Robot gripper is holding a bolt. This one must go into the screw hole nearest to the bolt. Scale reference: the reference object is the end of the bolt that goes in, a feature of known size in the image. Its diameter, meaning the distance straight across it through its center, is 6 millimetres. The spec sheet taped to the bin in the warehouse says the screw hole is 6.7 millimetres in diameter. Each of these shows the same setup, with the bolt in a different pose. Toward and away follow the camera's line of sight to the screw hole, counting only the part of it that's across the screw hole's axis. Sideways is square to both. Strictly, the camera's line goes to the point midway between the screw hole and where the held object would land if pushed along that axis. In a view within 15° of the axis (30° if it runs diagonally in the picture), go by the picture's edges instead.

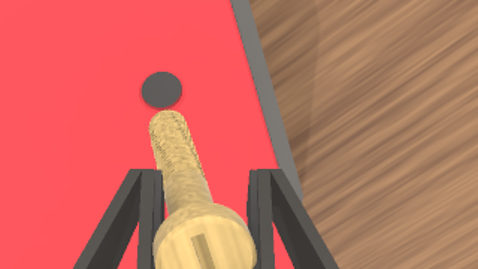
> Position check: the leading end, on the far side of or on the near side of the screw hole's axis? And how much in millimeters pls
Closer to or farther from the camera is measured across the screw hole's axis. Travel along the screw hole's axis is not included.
3 mm to the far side
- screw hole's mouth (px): [162, 92]

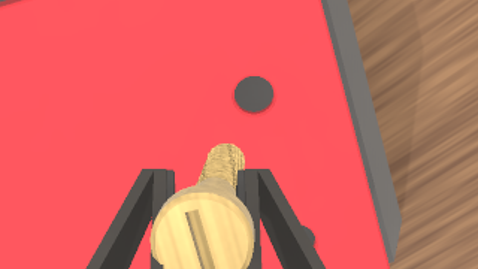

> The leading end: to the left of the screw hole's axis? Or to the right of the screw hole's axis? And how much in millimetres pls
5 mm left

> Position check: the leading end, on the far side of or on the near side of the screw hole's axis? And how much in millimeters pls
6 mm to the far side
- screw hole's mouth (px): [254, 95]

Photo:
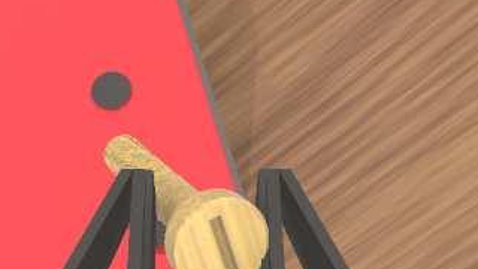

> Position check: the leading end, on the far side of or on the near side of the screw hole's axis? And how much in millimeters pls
6 mm to the far side
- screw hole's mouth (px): [112, 92]

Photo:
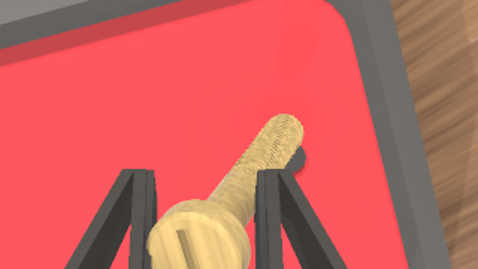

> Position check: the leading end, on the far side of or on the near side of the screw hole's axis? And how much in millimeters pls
6 mm to the near side
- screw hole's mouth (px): [284, 159]

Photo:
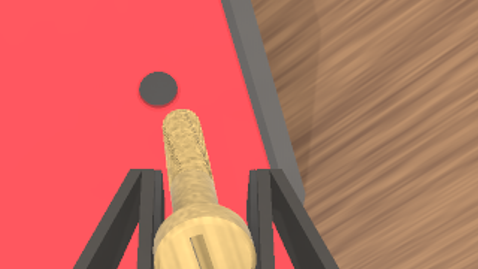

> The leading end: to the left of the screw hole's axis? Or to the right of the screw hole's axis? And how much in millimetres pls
3 mm right
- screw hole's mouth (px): [158, 90]

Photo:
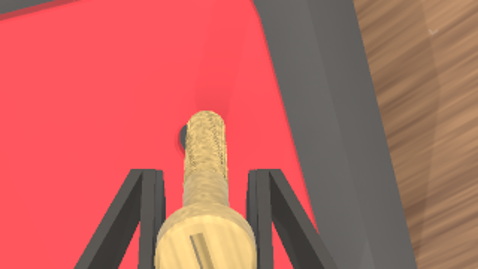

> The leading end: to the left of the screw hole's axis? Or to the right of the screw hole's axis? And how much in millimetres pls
2 mm right

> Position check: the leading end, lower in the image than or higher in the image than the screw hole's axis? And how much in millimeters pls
3 mm higher
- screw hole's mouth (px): [197, 142]

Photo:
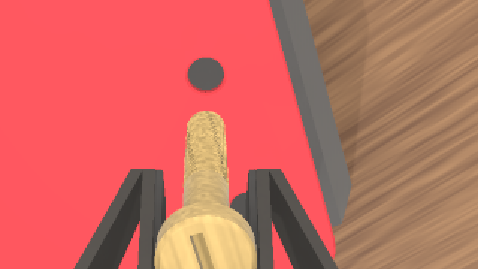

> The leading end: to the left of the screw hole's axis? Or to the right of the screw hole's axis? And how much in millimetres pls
0 mm

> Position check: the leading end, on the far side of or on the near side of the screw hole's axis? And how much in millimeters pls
0 mm
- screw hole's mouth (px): [205, 75]

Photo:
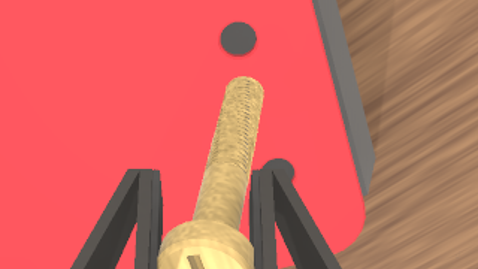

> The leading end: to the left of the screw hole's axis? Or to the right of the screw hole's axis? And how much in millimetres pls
0 mm

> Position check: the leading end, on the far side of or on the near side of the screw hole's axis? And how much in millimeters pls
0 mm
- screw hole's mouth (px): [238, 40]
